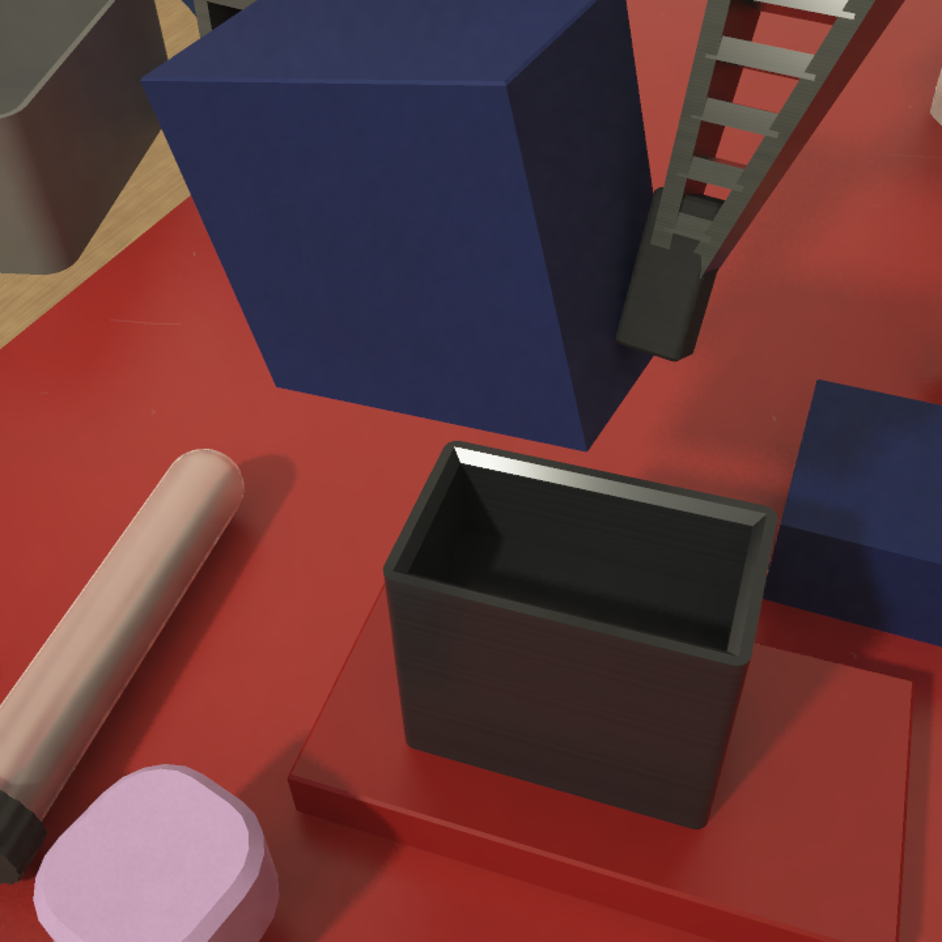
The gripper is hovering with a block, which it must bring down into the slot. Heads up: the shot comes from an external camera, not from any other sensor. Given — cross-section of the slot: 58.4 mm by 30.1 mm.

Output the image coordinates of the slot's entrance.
[583, 541]
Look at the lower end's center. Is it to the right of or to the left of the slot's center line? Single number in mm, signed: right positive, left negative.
-20.1
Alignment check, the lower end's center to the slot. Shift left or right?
right
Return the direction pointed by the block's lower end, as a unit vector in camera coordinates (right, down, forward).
[0.23, 0.73, 0.64]
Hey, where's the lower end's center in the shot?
[467, 361]
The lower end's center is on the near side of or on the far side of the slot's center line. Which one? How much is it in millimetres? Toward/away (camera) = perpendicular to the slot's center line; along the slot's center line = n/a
1.5 mm to the near side
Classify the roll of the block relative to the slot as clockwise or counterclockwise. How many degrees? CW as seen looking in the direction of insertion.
12° clockwise
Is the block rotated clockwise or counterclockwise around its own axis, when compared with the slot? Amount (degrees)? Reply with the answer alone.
12° clockwise
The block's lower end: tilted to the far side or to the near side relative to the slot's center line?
near side
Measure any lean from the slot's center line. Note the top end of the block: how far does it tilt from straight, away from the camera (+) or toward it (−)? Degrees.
3°
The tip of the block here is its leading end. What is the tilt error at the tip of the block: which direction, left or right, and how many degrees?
Right, 12°
